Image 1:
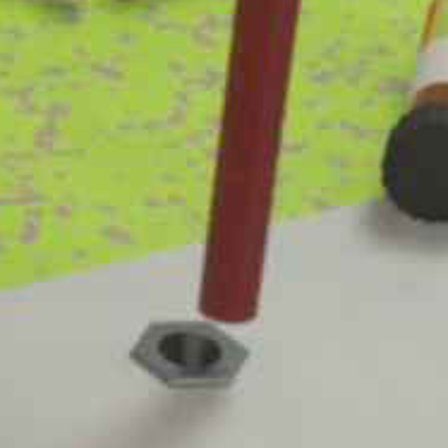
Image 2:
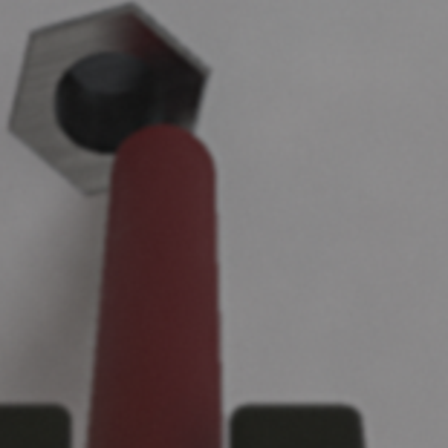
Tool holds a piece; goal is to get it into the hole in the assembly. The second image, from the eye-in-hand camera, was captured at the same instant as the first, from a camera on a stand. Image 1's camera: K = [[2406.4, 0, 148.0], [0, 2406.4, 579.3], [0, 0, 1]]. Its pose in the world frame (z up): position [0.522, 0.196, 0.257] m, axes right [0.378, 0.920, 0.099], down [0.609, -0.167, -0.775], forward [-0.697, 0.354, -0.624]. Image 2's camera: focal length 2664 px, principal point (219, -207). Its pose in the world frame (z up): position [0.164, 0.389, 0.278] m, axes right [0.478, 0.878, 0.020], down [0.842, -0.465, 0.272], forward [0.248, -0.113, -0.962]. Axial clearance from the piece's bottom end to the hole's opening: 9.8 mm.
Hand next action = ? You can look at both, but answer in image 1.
Tilt the piece's rear end 5 degrees toward the camera, pivoting on its tip. Move the piece 4.9 mm left and 2.8 mm away from the camera. Then push it straight in.

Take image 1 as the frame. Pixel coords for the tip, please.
(227, 310)

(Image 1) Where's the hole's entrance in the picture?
(189, 349)

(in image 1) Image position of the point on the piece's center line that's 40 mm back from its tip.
(260, 59)

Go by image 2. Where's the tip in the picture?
(163, 175)

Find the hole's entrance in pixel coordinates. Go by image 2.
(109, 103)

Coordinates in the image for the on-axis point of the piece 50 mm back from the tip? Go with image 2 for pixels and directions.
(156, 412)

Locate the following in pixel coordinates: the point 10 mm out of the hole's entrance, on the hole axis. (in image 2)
(106, 147)

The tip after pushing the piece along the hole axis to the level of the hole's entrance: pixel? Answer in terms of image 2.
(163, 131)

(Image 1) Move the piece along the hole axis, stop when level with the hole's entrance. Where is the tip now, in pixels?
(219, 363)
